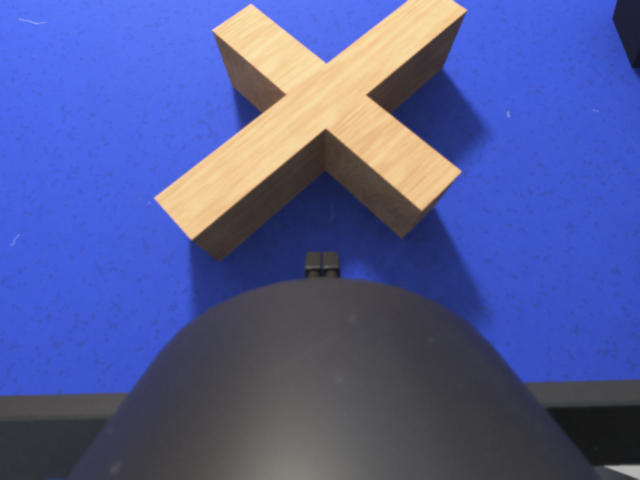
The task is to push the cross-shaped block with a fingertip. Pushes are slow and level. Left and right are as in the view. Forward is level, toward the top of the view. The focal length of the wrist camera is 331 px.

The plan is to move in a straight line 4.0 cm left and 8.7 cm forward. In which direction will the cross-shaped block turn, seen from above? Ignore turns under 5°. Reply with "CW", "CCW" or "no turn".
CW
